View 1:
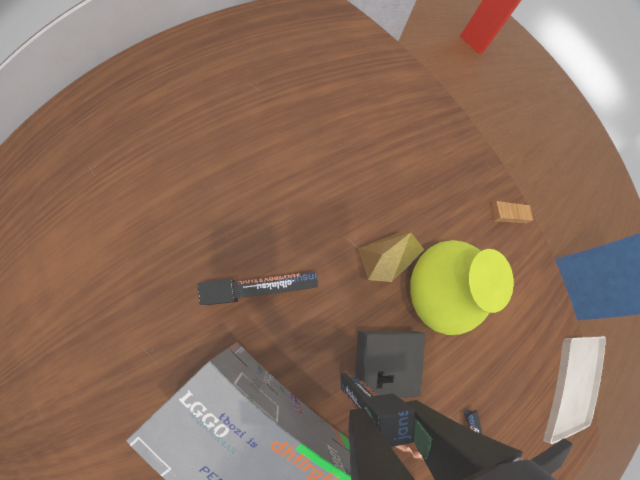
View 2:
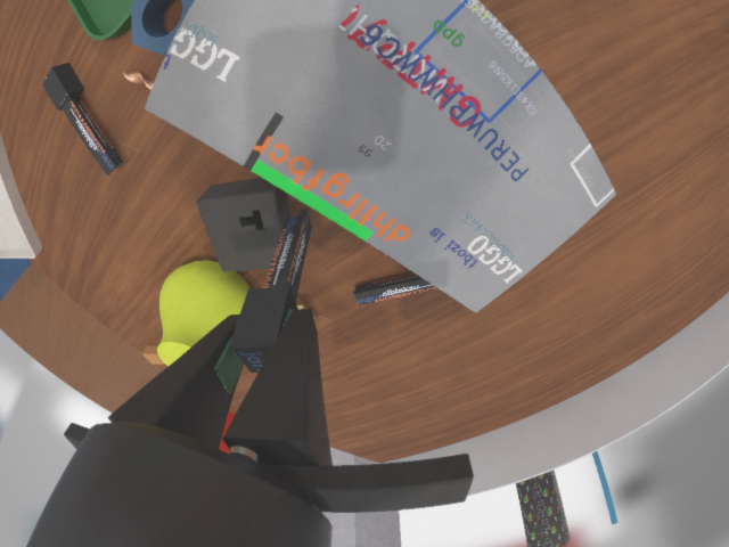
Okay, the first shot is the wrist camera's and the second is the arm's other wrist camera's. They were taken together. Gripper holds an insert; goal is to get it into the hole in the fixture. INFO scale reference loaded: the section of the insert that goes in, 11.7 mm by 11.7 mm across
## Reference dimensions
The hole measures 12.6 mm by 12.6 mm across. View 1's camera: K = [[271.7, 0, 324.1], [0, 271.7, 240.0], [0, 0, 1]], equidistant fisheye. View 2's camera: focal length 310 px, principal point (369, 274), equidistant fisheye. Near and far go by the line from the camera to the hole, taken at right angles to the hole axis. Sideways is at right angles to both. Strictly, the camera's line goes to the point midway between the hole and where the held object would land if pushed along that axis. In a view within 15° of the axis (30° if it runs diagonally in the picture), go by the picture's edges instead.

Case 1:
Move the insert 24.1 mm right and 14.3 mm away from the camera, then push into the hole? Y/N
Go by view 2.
No. That move goes the wrong way. Twist the insert 4.2° clockwise, as seen from its rear end. Shift the insert 24.1 mm left and 14.3 mm away from the camera. Then slide it straight in.
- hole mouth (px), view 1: (385, 379)
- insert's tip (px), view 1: (348, 380)
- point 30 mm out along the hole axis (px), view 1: (402, 390)
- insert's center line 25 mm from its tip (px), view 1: (357, 390)
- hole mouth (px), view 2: (251, 221)
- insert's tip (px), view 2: (299, 219)
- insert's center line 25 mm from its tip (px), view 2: (291, 246)
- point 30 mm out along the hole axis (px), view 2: (234, 253)
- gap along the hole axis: 1.0 mm
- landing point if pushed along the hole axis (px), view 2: (299, 218)
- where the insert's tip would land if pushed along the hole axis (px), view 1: (348, 379)
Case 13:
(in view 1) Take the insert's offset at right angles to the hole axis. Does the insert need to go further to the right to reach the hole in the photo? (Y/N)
Y
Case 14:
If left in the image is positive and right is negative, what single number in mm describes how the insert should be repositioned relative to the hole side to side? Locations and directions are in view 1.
-27.9 mm
